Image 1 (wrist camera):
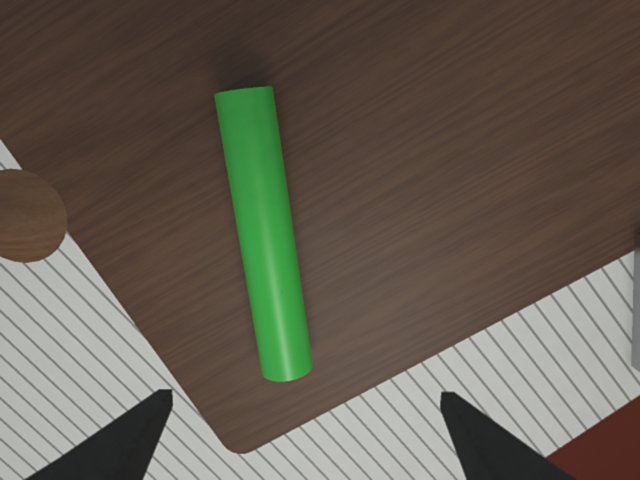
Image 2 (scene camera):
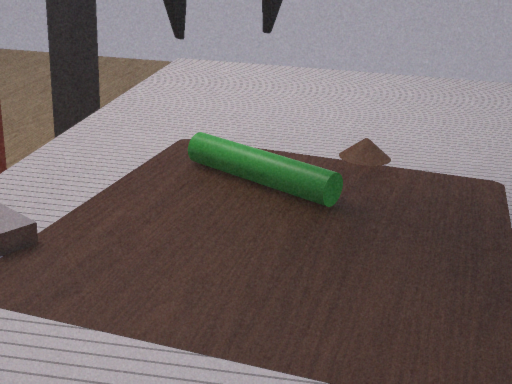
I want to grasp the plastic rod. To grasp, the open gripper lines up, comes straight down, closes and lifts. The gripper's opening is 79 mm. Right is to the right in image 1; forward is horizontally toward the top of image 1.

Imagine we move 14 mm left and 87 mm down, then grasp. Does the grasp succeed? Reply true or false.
false

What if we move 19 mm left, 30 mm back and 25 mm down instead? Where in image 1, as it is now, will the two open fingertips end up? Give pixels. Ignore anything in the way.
(143, 435) and (365, 437)

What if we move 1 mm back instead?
(173, 400) and (440, 402)
